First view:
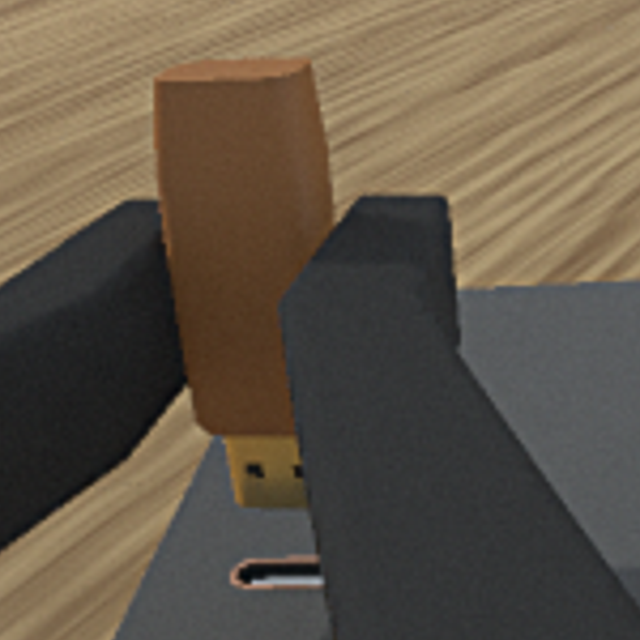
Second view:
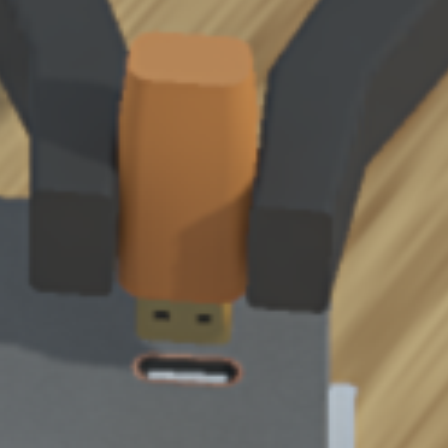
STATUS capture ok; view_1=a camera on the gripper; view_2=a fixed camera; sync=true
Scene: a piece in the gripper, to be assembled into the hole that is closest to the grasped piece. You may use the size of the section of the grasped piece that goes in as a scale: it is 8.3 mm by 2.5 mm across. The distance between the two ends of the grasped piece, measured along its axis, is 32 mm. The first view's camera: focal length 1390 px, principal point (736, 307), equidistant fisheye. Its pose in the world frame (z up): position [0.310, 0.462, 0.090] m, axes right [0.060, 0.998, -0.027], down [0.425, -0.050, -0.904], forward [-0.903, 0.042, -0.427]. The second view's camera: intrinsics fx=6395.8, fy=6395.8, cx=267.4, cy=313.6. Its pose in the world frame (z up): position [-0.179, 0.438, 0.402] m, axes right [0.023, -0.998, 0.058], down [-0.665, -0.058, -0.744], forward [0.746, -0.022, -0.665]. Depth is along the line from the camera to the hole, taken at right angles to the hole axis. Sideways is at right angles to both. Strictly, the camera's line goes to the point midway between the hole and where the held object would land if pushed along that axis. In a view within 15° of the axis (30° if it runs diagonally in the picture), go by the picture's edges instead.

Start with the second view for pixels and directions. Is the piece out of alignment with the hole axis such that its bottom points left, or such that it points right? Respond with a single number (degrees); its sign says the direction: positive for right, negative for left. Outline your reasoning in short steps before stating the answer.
Bottom at (183, 334)
30 mm back along its center line: (189, 74)
If it were straight, that would be at (201, 64)
The difference has a component of 10.7 px left
At about 12.18 px/mm, that's 10.7 / 12.18 = 0.9 mm
Its rear end leans asin(0.9 / 30) = 2° that way, so its bottom points right
Answer: +2
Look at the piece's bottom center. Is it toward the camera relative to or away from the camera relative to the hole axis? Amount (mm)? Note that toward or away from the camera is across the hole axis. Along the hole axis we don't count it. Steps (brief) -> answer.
The second view: bottom at (183, 334), hole at (187, 369)
The first view: bottom at (290, 502), hole at (291, 572)
Let g be the gap along the axis, d the offset away from the second view's camera, and s the offset to the right in the second view
s ≈ -0.6 mm
In the second view it looks 3.0 mm out along the axis: 0.74 g + 0.67 d = 3.0
In the first view it looks 5.0 mm out along the axis: 0.83 g - 0.52 d + 0.2 s = 5.0
Solving: g = 5.3 mm, d = -1.4 mm
Answer: Toward, 1.4 mm
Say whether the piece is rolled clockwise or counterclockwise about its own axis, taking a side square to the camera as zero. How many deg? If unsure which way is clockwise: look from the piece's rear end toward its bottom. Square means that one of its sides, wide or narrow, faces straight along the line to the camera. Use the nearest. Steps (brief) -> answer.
Across its bottom, its midline runs from (135, 331) to (231, 338)
Square to the camera, that would run from (135, 333) to (231, 336)
So it's rolled about 4° clockwise
Answer: Clockwise, 4°
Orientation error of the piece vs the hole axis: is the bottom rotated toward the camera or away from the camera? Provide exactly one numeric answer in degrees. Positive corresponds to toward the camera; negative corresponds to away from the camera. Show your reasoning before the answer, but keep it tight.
If it were straight, the piece would be seen about 48° from end-on
It's seen about 46° from end-on
Its rear end leans 48 - 46 = 2° toward the camera, so its bottom points away from the camera
Answer: -2
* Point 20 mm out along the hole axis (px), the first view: (238, 327)
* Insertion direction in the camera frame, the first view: [0.03, 0.90, 0.43]
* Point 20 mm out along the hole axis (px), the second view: (199, 193)
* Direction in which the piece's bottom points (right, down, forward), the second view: [-0.03, 0.72, 0.70]
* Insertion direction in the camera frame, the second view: [-0.06, 0.74, 0.67]
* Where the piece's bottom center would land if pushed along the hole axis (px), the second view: (180, 380)
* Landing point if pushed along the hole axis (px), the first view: (303, 561)
